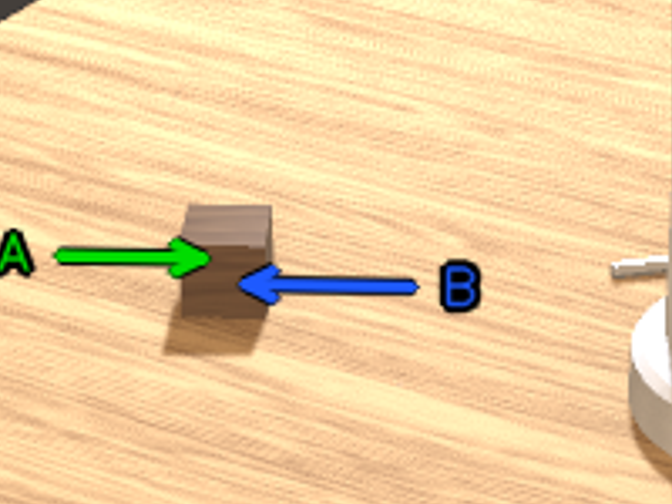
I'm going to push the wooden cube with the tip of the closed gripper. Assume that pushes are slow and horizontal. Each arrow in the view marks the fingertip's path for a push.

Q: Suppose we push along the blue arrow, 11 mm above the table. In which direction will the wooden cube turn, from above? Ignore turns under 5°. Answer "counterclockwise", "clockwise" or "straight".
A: clockwise

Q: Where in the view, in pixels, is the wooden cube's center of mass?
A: (227, 261)

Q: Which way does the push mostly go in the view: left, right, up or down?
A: left

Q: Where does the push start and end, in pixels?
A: From (411, 287) to (246, 284)
